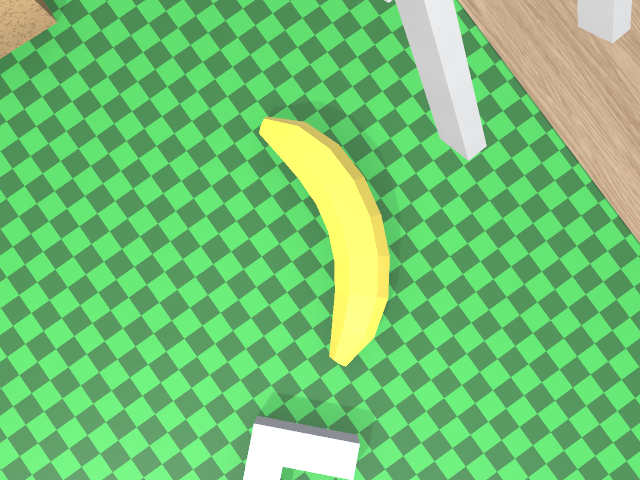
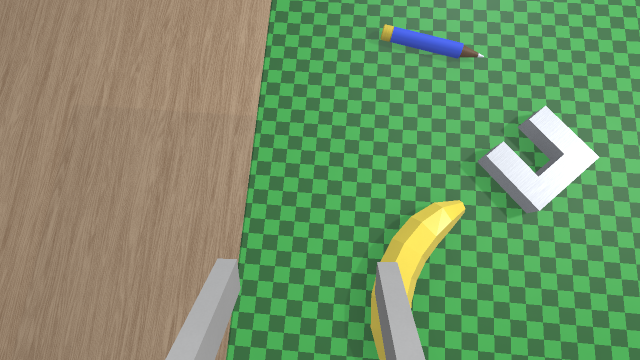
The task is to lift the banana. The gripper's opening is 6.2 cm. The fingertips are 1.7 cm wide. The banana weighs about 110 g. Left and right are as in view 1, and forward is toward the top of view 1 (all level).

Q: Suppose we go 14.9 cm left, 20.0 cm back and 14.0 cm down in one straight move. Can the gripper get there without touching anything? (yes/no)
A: yes
